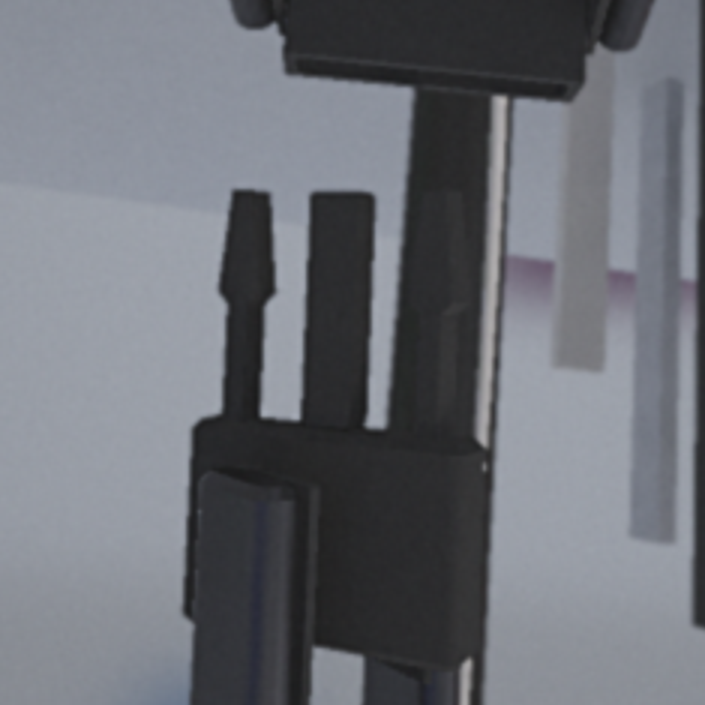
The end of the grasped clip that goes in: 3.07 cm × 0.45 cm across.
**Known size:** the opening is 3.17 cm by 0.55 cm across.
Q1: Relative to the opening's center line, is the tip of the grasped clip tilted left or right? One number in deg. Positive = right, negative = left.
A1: -3
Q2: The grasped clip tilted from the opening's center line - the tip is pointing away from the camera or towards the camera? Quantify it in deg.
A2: 9° towards
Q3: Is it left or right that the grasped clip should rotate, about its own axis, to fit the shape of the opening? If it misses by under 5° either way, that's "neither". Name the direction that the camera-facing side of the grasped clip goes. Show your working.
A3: Across its tip, its midline runs from [240, 190] to [455, 191]
Matched to the opening, that would run from [219, 186] to [464, 195]
So it's rolled about 29° left
Answer: right
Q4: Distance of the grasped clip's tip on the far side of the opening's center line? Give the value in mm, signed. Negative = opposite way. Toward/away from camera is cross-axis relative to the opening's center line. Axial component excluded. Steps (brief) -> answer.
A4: Tip at [343, 191], opening at [432, 78]
Gap along the axis ≈ 14.2 mm
Pushed straight in, it lands at [354, 71]
Its miss has a component of 0.0 px towards the camera
Scale that way ≈ 2.71 px/mm
Offset = 0.0 / 2.71 = 0.0 mm
Answer: 0.0
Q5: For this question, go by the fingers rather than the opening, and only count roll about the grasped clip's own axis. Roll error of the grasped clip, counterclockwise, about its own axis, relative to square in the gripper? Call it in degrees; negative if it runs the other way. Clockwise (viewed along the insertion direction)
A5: -26
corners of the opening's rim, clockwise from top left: [295, 57], [571, 85], [561, 99], [296, 72]
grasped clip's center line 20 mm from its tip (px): [336, 369]
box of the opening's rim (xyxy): [295, 57, 571, 99]
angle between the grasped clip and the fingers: 0°
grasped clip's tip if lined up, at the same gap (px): [423, 197]
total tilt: 9°
